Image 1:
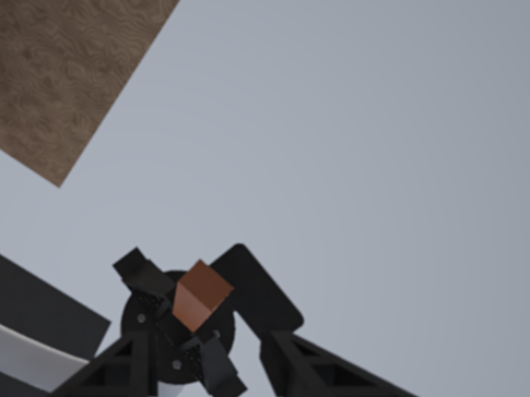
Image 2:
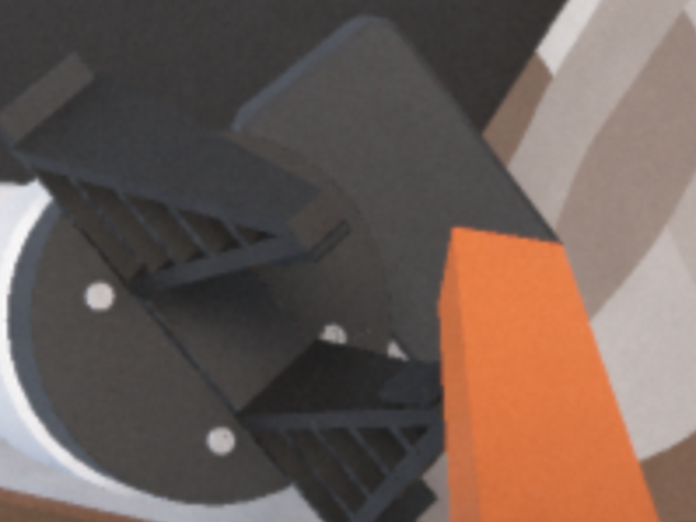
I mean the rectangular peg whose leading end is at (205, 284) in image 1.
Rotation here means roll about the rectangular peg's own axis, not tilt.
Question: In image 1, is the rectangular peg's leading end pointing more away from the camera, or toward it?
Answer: toward
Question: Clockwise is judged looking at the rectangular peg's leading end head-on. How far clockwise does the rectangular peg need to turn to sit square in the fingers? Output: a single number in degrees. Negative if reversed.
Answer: 9.3
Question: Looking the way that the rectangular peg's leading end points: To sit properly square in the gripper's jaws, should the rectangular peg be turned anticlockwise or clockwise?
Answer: anticlockwise
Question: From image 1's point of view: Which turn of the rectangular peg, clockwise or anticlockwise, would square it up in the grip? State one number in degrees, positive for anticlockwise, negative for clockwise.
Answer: -9.3
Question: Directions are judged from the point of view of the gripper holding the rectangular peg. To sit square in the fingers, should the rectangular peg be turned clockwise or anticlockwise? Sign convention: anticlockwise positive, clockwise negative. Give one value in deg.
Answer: 9.3
